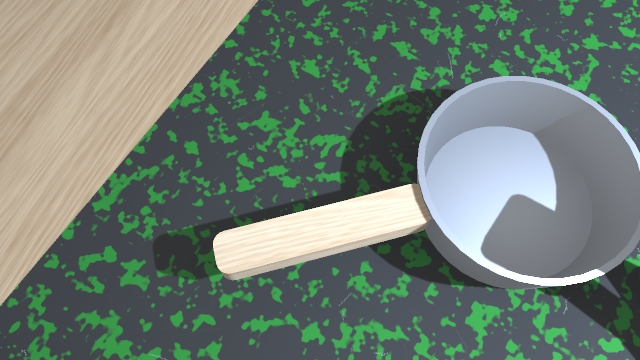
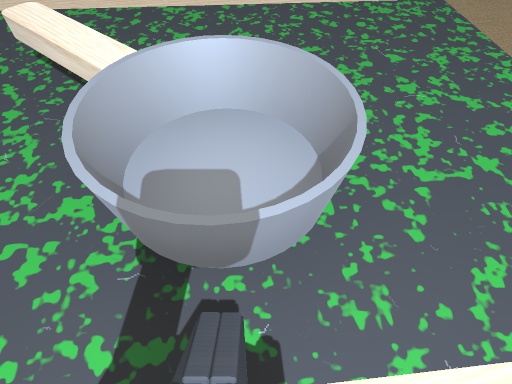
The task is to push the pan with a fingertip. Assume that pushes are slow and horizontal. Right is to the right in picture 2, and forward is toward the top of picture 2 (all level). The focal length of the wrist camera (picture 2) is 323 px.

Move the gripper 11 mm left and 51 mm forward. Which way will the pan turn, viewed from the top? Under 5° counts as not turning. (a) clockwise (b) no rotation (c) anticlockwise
b

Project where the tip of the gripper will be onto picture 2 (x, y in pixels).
(203, 207)

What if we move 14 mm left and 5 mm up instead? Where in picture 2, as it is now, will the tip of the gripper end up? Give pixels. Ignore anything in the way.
(175, 327)

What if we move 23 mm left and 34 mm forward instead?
(168, 241)
